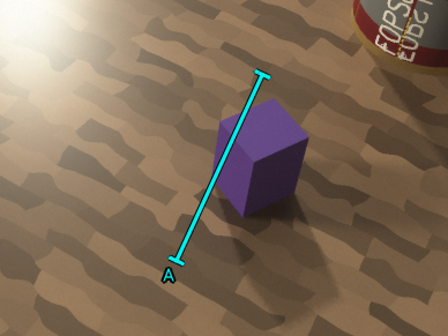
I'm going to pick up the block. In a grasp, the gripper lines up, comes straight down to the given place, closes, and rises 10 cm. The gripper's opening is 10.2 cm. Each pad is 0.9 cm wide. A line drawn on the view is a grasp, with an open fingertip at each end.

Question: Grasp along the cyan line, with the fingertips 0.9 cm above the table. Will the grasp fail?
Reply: Yes.
